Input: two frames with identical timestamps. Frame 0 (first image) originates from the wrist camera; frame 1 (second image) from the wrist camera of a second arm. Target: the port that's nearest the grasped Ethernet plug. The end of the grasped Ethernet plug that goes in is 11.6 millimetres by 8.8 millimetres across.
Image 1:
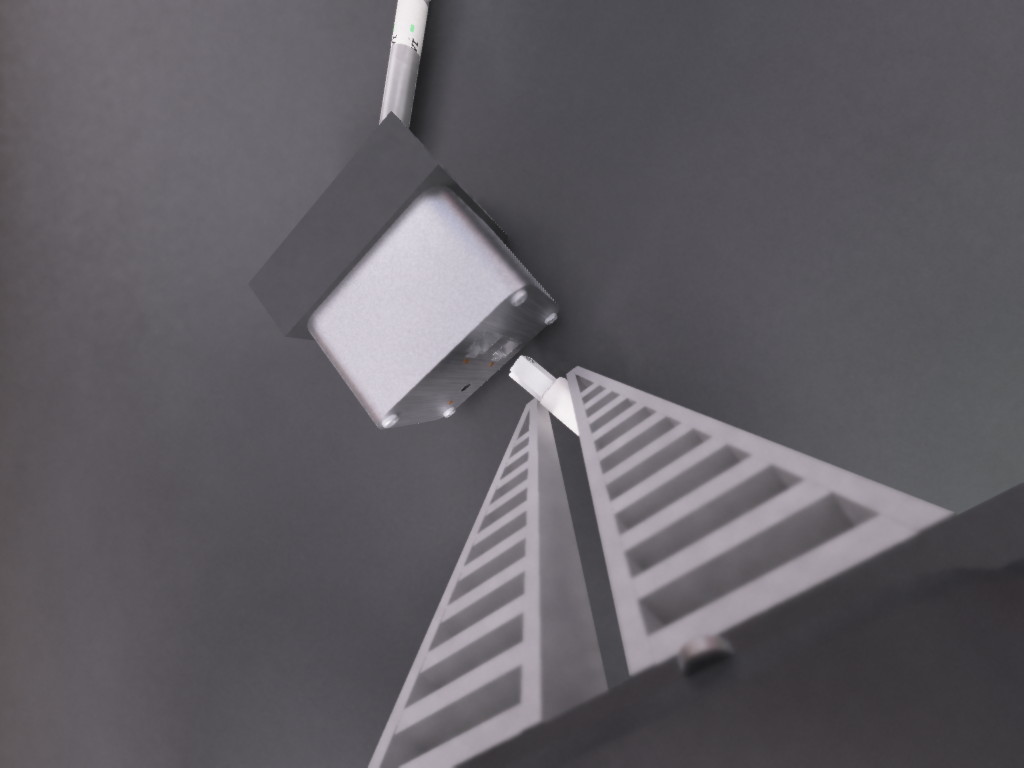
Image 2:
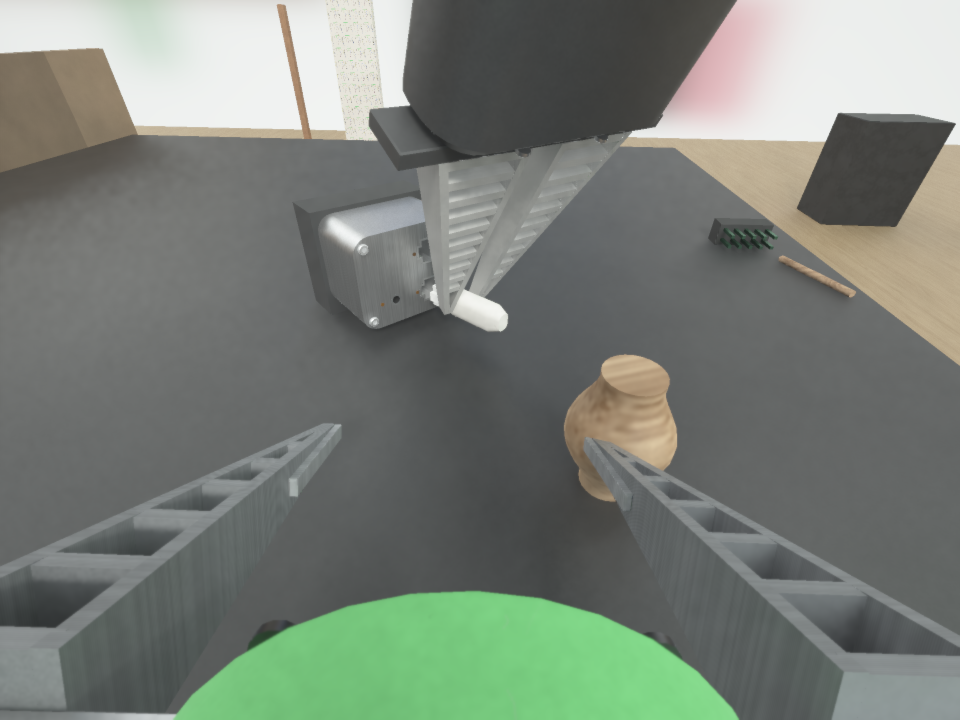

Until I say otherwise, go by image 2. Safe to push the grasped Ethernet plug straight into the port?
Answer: No. Swing the grasped Ethernet plug's back end 7.1° toward the bottom of the picture and 7.6° to the near side, pivoting on its leading end. Then guide it straight in.

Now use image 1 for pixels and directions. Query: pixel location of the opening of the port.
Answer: [507, 348]

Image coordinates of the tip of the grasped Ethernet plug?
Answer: [519, 363]

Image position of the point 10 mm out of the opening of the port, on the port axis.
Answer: [524, 369]

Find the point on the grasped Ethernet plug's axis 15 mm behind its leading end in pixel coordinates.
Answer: [551, 389]

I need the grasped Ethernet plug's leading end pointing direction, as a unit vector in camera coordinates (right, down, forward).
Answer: [-0.74, -0.63, 0.22]

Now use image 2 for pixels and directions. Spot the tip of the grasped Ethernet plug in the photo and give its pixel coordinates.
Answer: [437, 292]

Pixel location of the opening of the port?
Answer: [430, 287]

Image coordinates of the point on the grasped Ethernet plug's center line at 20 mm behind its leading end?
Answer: [463, 304]

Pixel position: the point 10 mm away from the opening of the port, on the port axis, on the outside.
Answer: [440, 294]

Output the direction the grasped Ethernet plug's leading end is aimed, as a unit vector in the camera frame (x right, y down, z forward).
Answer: [-0.76, -0.40, 0.51]

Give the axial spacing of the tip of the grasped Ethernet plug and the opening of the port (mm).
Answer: 7.0

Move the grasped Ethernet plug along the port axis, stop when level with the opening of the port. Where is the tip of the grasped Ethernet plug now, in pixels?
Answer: [429, 287]

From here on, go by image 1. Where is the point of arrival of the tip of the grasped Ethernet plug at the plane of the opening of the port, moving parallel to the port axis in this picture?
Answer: [507, 348]
